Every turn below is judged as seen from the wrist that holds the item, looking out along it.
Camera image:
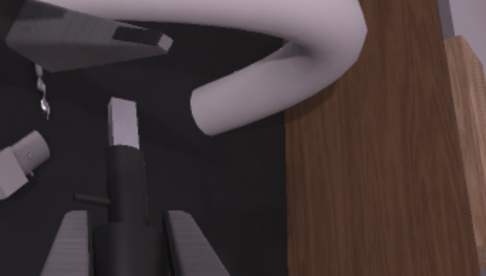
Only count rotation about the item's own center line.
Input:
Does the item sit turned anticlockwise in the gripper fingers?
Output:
no
